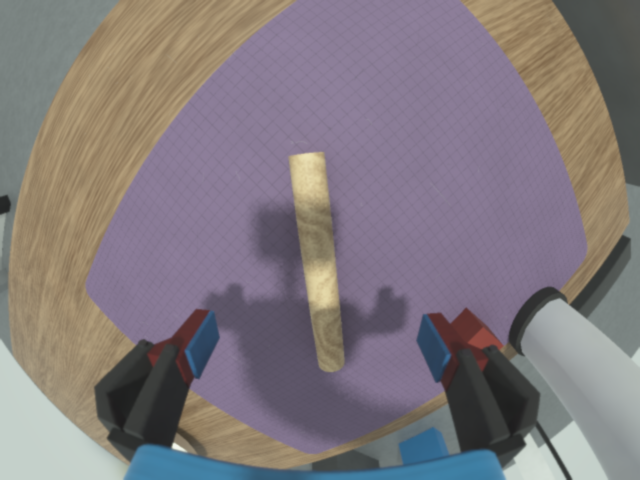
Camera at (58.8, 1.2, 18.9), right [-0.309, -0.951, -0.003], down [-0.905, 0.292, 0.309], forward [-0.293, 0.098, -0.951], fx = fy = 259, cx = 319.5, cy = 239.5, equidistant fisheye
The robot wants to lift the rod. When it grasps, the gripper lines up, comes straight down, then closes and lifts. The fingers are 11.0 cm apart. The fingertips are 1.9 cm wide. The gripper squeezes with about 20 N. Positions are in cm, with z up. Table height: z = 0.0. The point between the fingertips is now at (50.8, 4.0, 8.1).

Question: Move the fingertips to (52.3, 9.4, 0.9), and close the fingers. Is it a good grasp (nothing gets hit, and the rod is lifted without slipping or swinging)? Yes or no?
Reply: No
